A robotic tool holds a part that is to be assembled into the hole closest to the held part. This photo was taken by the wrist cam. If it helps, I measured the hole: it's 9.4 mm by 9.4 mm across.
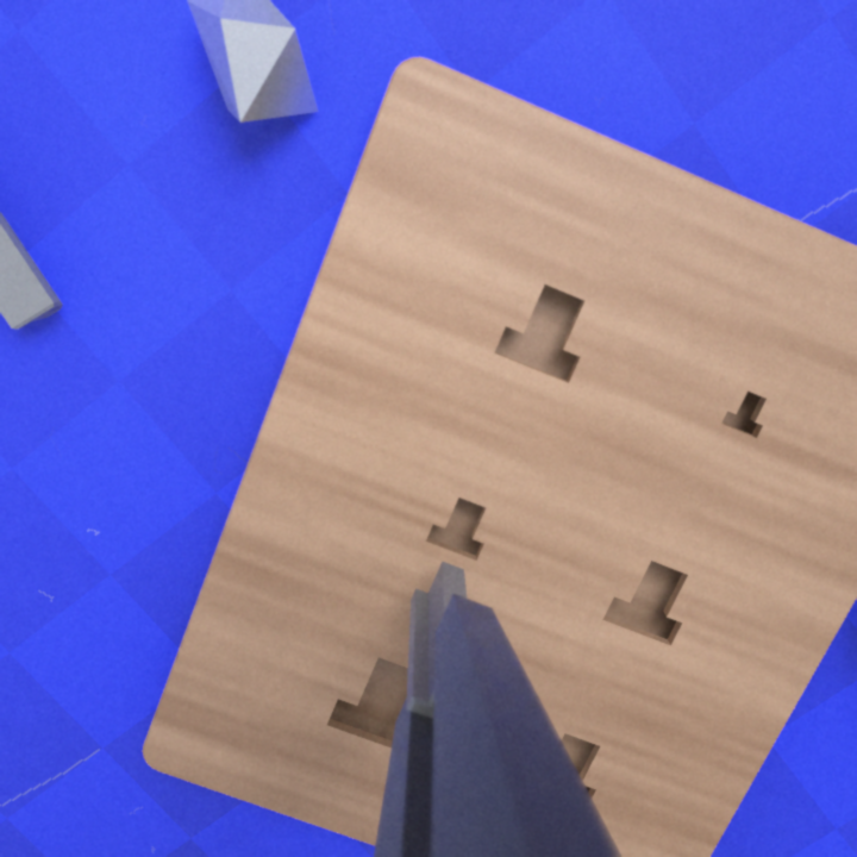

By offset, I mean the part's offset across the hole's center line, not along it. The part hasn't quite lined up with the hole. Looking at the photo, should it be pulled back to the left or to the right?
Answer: It should be pulled back to the right.
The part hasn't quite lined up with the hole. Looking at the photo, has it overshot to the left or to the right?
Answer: It has overshot to the left.
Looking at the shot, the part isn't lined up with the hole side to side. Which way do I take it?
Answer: Right
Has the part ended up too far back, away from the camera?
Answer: Yes
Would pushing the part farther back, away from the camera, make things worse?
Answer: Yes
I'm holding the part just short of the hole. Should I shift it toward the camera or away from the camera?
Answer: I should shift it toward the camera.
